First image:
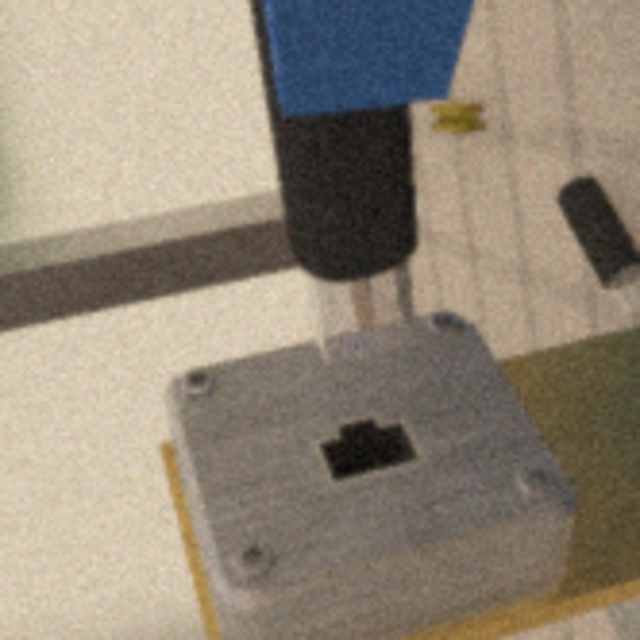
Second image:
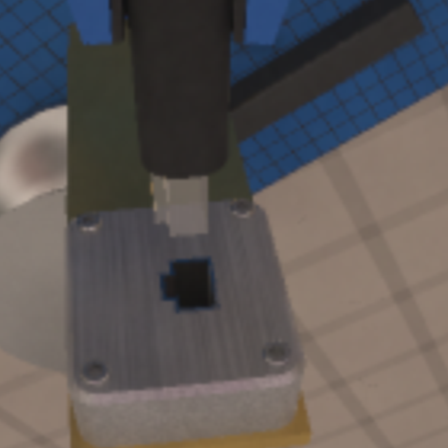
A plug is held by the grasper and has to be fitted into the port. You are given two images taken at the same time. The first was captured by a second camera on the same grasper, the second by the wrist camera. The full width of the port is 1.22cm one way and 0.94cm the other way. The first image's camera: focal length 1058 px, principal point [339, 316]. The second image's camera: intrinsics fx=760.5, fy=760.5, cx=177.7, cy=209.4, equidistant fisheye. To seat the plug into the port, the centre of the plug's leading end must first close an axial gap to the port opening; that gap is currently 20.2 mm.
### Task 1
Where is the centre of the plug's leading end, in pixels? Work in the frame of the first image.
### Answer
[363, 337]
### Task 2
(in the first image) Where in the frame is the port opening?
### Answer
[368, 451]
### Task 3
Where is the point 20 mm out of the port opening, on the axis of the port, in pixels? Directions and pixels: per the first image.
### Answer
[367, 345]
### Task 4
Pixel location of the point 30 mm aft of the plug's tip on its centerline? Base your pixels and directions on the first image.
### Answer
[340, 132]
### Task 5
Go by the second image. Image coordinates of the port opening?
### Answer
[193, 284]
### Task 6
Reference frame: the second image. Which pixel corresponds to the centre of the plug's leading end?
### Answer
[185, 211]
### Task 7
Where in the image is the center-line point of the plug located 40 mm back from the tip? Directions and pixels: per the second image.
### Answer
[179, 22]
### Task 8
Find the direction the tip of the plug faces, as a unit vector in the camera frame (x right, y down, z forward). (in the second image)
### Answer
[0.03, 0.67, 0.74]
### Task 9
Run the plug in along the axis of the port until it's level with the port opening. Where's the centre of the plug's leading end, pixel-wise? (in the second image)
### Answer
[187, 284]
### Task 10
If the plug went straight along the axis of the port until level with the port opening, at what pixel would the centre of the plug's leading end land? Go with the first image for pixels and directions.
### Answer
[365, 444]
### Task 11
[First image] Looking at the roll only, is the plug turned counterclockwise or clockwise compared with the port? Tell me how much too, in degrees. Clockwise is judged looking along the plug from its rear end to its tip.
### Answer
0°
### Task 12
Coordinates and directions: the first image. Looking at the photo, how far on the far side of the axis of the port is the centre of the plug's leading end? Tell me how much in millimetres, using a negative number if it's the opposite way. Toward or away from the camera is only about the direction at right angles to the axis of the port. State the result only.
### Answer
+1.3
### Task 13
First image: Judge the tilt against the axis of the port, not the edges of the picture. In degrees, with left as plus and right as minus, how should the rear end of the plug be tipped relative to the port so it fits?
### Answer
-4°
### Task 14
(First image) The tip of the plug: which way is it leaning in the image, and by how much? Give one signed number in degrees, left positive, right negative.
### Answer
-4°
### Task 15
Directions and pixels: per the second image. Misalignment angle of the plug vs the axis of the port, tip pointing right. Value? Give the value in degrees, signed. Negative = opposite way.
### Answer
0
